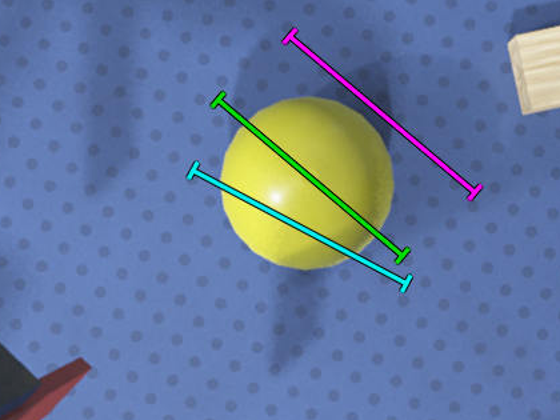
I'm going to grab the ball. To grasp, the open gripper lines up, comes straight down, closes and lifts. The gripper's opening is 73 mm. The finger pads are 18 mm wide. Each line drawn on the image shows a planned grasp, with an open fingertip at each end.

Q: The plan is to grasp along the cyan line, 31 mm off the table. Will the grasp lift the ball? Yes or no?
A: Yes
